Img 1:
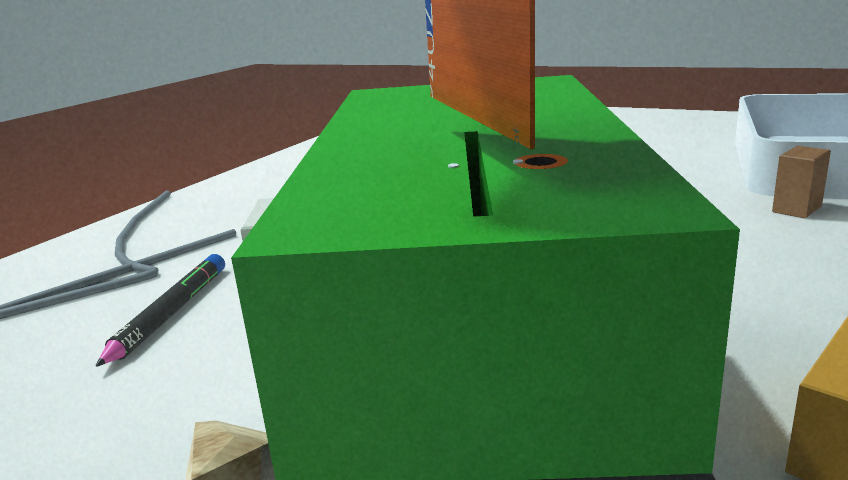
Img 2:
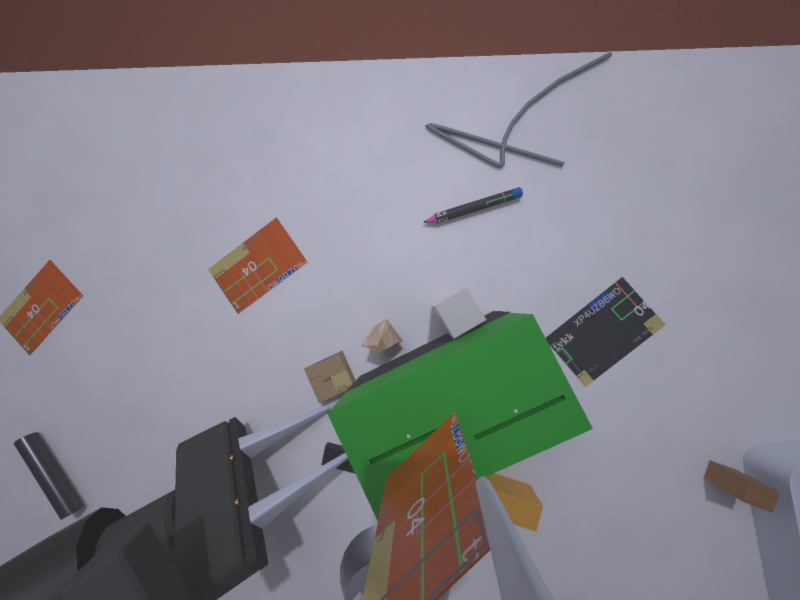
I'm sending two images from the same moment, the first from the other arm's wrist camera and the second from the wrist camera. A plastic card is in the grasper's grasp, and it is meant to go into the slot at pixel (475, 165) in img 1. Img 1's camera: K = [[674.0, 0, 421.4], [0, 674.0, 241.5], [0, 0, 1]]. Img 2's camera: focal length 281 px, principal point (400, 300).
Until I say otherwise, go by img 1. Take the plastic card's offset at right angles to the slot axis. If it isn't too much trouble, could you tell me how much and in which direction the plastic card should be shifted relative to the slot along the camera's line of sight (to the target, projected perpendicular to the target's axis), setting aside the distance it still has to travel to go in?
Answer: 5.9 mm toward the camera

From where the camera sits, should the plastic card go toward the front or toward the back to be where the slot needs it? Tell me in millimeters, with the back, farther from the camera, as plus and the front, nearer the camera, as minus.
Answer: -5.9 mm

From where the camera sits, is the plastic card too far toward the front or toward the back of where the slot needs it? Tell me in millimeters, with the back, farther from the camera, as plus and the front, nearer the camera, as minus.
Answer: +5.9 mm
